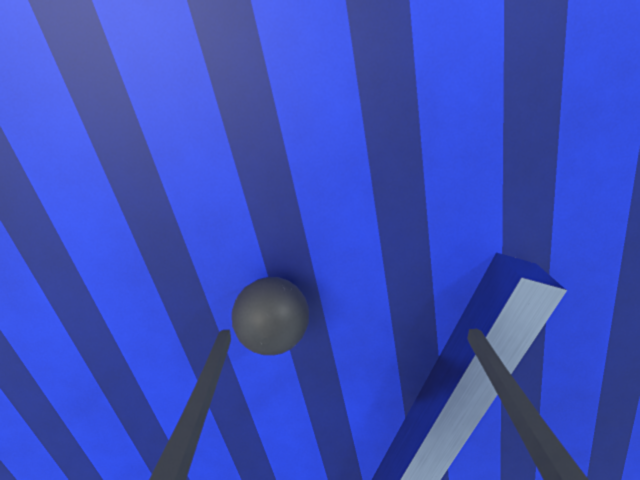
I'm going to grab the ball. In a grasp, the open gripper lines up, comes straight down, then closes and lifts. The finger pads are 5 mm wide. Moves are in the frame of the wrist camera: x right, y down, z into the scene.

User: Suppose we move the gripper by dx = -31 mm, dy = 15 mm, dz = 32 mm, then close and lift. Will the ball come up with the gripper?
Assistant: No

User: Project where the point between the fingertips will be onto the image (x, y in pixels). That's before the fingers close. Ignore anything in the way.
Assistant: (273, 349)

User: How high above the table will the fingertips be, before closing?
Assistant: 20 mm

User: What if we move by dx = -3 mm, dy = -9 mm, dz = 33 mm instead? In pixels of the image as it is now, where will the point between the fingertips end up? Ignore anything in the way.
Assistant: (335, 295)

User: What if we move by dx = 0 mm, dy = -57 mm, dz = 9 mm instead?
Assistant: (347, 174)
